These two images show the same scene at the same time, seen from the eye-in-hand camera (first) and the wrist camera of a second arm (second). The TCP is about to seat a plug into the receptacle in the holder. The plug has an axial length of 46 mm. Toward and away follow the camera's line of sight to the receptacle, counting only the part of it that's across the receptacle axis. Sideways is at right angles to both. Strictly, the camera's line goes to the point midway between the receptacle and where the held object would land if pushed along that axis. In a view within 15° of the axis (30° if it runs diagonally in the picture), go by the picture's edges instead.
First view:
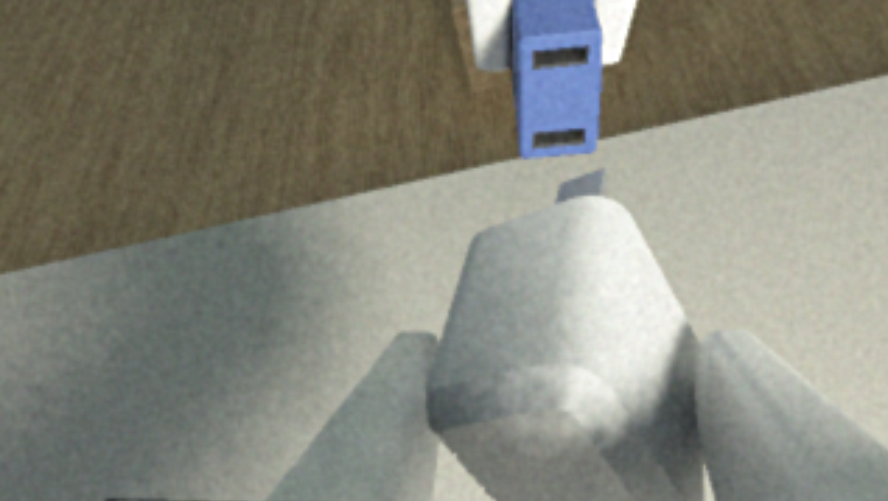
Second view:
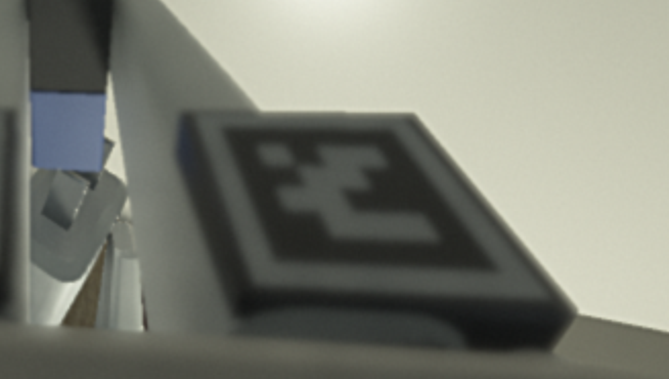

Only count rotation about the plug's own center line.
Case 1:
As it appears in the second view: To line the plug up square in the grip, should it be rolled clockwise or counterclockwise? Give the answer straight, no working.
counterclockwise
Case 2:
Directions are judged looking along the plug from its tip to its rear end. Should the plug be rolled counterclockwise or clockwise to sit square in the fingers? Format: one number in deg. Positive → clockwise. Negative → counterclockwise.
-28
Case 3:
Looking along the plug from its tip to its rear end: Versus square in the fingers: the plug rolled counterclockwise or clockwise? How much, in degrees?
28° clockwise
